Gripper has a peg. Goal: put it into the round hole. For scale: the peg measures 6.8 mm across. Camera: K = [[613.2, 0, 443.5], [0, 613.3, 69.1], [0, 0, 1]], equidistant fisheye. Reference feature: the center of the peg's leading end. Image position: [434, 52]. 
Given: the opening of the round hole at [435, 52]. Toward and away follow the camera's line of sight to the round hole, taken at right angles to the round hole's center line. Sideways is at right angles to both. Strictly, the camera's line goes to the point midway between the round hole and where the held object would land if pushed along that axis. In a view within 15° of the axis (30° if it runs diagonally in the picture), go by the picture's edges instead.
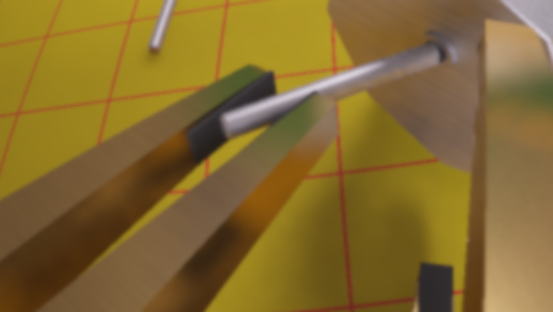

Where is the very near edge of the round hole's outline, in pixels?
[440, 47]
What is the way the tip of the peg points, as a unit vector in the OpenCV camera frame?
[0.79, -0.30, 0.53]
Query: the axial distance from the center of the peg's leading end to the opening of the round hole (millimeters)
1.0 mm
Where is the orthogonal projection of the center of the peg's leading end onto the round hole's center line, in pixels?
[433, 54]
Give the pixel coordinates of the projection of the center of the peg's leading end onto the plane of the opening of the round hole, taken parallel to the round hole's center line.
[436, 51]
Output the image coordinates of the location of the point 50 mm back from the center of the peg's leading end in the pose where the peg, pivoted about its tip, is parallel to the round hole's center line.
[312, 167]
